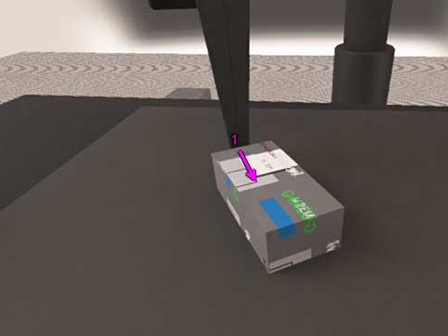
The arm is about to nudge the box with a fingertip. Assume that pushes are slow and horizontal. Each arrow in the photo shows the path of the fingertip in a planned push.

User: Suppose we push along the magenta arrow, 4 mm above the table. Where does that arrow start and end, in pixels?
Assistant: From (240, 151) to (253, 178)

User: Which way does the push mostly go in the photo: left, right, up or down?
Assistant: down

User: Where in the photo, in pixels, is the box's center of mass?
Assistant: (270, 196)

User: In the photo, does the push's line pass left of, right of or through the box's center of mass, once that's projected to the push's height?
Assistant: Through it

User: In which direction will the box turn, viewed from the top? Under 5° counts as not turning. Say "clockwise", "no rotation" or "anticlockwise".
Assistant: no rotation
